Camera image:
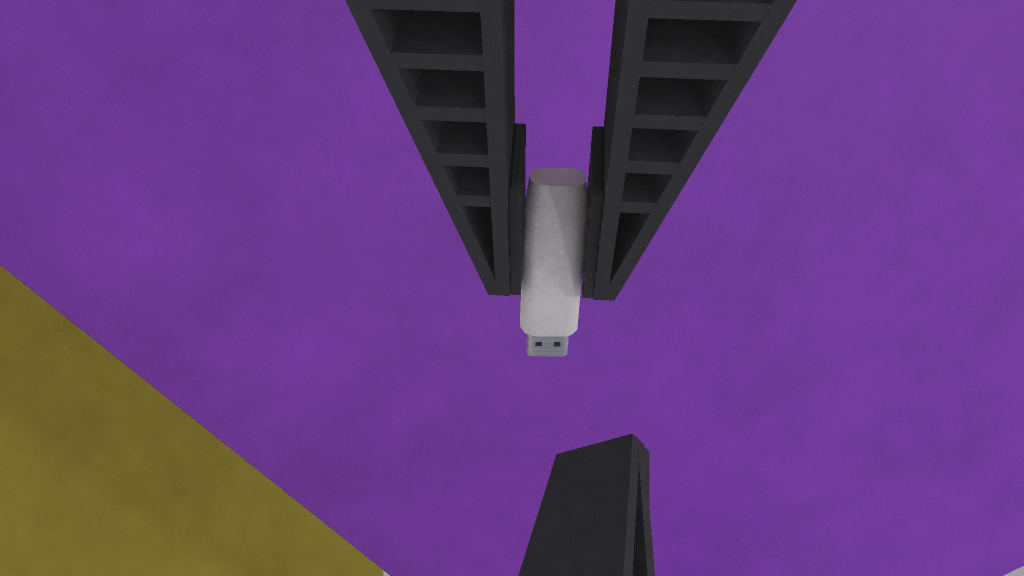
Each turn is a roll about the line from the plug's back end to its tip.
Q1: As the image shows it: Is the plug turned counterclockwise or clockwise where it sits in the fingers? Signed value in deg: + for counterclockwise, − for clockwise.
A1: 5
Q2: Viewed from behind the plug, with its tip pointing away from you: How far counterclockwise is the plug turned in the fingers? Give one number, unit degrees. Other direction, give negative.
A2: 5
